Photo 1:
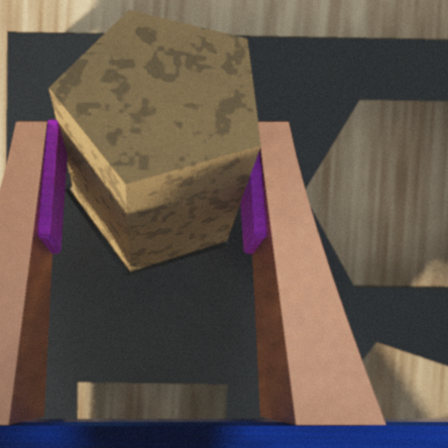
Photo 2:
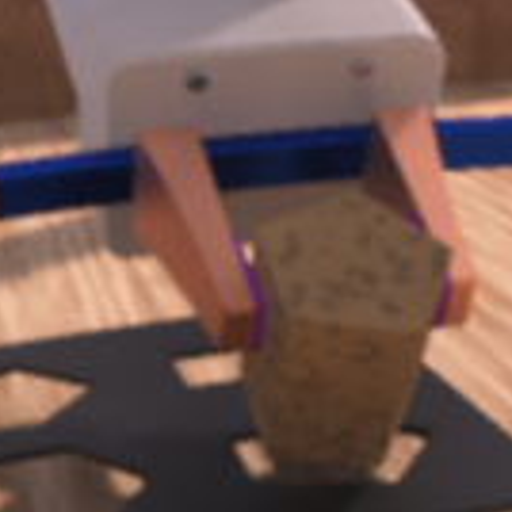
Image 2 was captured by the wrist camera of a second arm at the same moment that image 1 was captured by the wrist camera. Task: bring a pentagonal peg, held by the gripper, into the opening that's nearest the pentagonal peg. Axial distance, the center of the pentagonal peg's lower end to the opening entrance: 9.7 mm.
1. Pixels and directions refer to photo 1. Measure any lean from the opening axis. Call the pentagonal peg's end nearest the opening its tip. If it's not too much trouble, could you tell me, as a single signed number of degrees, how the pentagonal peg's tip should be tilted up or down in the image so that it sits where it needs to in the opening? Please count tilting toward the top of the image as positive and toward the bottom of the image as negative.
+32.8°

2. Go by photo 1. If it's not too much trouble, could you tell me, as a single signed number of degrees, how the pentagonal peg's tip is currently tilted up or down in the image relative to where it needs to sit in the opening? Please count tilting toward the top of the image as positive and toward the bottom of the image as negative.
-32.8°

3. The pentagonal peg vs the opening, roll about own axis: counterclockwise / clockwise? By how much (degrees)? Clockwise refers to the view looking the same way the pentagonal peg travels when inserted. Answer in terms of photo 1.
counterclockwise, 1.0°

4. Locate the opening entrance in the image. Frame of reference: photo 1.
(155,190)

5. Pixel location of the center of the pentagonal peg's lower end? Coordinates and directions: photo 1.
(157,195)

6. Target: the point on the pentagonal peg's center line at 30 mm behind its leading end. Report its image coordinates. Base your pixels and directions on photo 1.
(160,121)

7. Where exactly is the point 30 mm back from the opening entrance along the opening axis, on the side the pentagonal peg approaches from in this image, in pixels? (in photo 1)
(157,208)

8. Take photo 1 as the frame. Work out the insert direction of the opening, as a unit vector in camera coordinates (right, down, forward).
[-0.01, -0.03, 1.00]

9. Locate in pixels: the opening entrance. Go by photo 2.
(329,446)

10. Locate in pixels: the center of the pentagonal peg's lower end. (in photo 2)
(326,401)

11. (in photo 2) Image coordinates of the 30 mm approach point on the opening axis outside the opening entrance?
(323,302)

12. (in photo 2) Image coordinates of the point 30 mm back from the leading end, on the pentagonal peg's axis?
(347,299)

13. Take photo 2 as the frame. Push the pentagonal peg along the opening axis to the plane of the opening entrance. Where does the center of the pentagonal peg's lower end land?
(328,446)

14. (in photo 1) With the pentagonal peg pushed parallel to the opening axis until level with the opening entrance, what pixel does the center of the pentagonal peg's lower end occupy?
(156,190)
